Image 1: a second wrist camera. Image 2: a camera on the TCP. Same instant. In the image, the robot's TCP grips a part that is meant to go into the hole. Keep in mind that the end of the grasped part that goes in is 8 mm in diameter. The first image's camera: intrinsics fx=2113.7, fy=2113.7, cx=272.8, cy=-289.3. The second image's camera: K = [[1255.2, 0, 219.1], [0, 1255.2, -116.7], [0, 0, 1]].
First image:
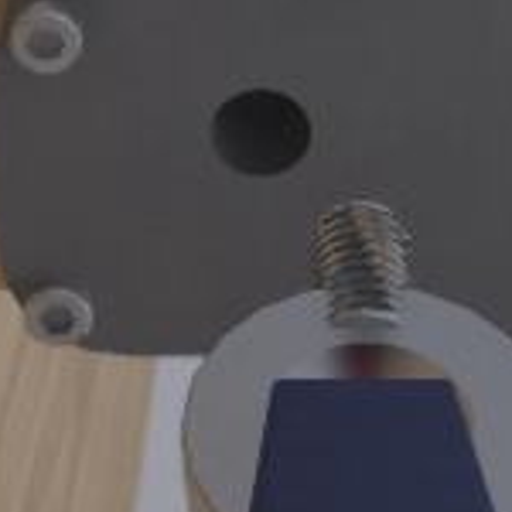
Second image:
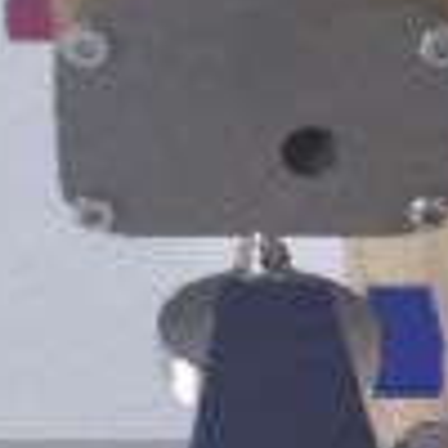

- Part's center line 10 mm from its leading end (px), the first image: (364, 328)
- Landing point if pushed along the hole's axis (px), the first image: (350, 99)
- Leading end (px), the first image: (359, 235)
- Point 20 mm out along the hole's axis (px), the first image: (259, 264)
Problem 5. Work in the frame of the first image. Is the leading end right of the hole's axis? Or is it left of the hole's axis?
Right
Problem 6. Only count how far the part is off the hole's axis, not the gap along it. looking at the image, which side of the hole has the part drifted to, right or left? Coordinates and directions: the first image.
right
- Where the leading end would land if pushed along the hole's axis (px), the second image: (257, 171)
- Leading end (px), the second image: (261, 256)
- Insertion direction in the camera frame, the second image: [0.00, -0.35, 0.94]
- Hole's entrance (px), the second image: (310, 152)
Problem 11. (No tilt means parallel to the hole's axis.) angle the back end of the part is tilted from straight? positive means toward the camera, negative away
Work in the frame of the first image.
-10°
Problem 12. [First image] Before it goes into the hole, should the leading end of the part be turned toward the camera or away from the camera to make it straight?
away
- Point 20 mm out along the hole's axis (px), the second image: (320, 231)
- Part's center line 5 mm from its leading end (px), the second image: (263, 274)
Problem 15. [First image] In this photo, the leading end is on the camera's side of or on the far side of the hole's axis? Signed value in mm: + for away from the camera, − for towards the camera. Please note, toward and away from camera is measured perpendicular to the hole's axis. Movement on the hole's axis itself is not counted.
-3.3
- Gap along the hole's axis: 21.1 mm
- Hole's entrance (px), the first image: (260, 133)
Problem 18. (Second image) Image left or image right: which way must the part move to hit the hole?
Image right
